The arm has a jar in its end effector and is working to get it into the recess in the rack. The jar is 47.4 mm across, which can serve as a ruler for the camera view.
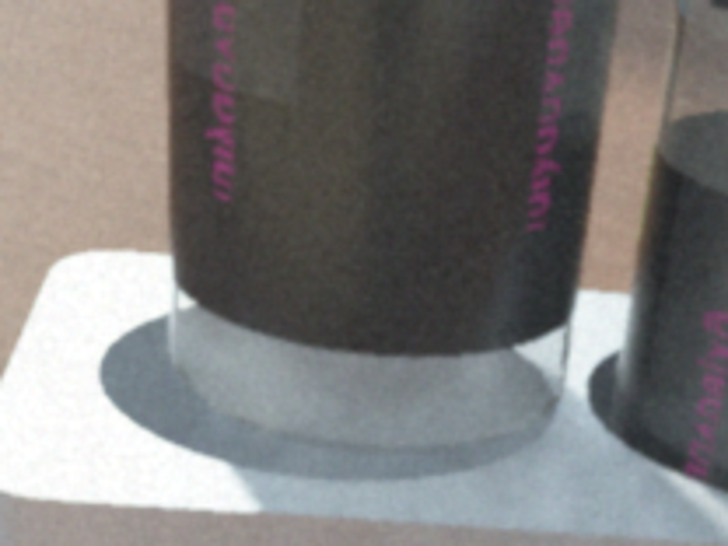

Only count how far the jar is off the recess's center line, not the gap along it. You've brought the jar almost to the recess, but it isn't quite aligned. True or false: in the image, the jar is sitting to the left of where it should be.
False
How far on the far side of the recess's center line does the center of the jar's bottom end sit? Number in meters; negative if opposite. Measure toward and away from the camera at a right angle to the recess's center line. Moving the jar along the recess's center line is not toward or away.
0.0014
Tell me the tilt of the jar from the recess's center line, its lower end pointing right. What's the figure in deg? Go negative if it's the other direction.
0
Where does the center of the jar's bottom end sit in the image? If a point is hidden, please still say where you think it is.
(369, 376)
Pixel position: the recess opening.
(330, 378)
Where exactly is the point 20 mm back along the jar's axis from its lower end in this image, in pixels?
(380, 208)
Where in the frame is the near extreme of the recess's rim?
(321, 479)
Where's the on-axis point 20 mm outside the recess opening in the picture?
(338, 209)
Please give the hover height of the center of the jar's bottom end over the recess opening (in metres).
0.0001
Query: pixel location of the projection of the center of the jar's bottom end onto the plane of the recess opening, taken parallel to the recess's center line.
(369, 377)
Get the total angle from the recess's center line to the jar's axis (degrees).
0
